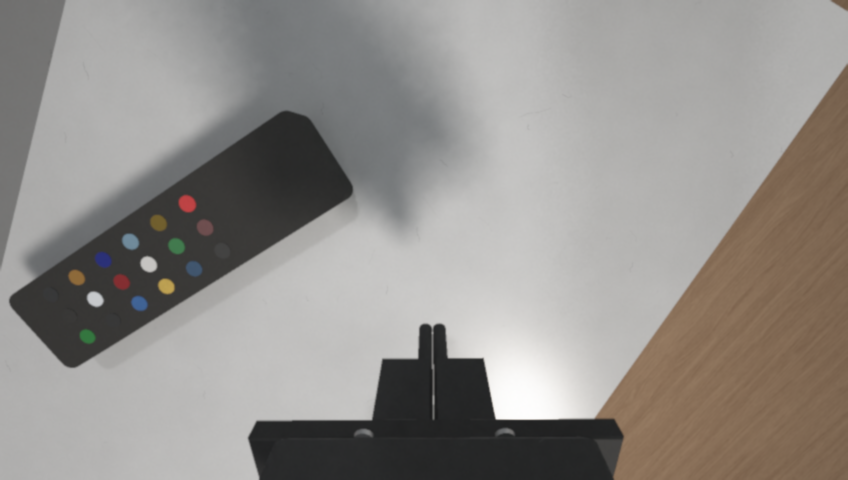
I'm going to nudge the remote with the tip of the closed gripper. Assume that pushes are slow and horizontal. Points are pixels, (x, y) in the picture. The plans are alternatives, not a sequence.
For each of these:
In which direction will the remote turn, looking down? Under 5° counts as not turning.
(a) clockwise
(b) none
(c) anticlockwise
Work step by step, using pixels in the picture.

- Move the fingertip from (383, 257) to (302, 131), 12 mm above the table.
Center of mass: (182, 245)
Looking along the push, its line passes 77 mm right of the center of mass.
Pushing on the right turns it counterclockwise.
Answer: c

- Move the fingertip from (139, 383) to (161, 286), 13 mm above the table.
Center of mass: (182, 245)
Looking along the push, its line passes 3 mm left of the center of mass.
The fingertip meets that side 52° from head-on, so it slides along it, and the force ends up left of the center of mass.
That turns it clockwise.
Answer: a
